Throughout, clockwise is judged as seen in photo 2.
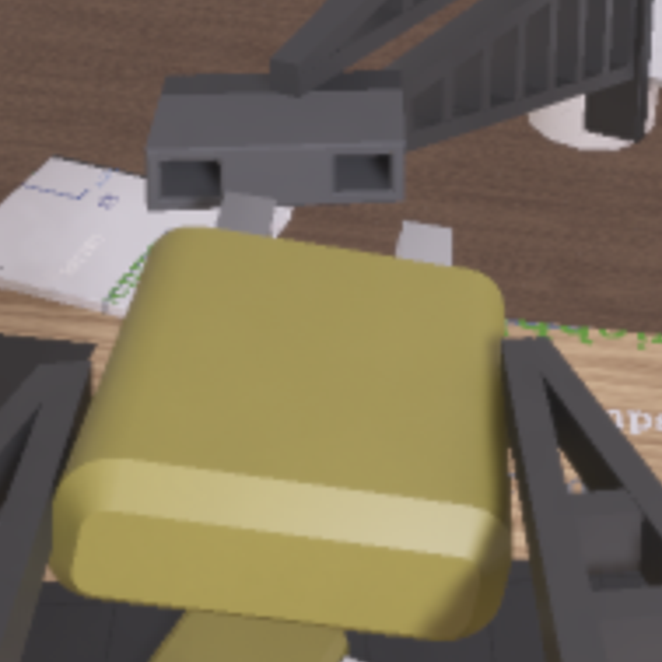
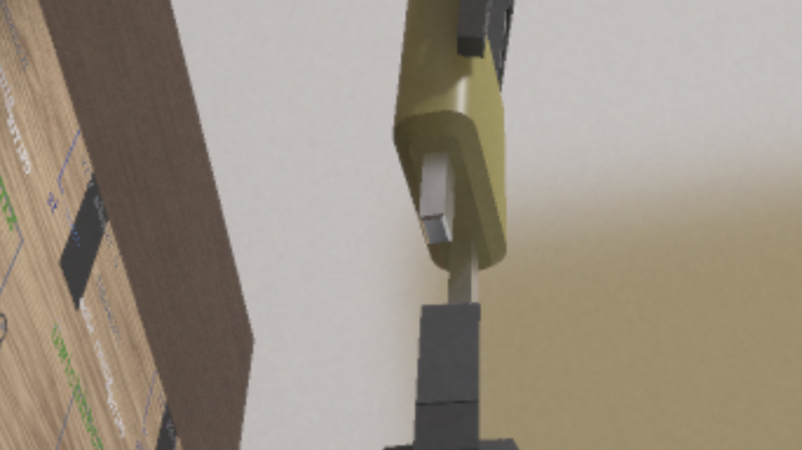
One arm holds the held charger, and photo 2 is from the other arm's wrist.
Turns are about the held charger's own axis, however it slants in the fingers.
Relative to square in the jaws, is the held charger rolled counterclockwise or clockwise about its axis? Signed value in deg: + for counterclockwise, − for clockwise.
11
